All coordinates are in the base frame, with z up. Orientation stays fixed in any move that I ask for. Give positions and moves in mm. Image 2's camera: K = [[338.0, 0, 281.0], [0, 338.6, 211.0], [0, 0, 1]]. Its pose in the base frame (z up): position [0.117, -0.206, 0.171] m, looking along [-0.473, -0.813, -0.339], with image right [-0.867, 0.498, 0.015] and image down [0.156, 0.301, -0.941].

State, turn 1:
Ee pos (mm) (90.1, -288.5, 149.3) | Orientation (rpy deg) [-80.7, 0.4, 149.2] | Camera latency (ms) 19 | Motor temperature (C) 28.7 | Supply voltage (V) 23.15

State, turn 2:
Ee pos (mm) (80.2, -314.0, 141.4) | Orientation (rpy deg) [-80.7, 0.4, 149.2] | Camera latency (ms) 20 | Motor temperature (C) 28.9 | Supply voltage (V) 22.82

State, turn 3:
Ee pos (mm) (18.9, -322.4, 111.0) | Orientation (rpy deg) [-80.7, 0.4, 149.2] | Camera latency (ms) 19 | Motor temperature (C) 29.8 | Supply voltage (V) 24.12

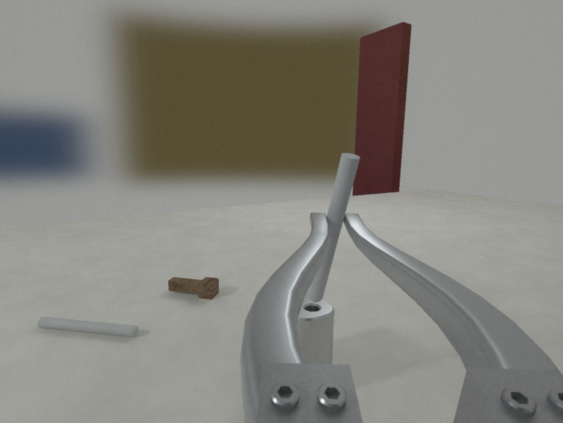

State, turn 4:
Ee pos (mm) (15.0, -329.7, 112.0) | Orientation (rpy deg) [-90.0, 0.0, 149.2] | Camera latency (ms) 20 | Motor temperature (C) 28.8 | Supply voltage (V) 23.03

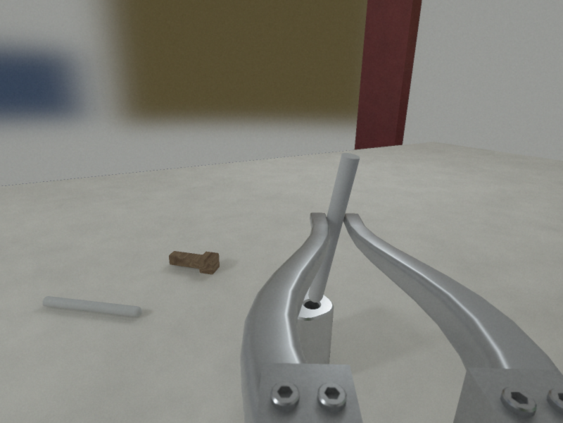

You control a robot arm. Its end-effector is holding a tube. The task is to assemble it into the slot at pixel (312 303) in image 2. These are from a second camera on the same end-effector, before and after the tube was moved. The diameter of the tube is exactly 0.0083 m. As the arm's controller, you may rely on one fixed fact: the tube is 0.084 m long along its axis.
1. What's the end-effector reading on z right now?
112.0 mm

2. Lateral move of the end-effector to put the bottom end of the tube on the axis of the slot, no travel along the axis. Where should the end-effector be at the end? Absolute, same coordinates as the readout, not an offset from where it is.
(10.8, -337.4, 112.0)

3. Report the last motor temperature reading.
28.8 C
